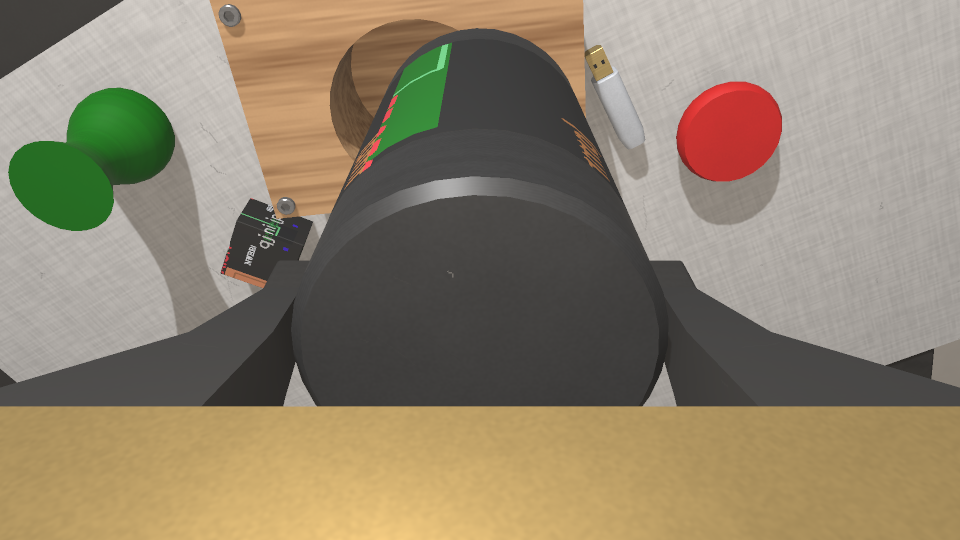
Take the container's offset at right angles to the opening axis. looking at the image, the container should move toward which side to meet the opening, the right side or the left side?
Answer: the left side
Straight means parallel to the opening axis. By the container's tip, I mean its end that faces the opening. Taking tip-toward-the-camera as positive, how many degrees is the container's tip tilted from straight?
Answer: -2 degrees
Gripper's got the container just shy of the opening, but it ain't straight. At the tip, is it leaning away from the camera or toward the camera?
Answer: Away
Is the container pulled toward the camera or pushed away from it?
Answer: pulled
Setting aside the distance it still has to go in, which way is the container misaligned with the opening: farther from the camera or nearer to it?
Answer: Nearer
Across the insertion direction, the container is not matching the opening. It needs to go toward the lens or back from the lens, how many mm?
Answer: Back from the lens, 6.9 mm.
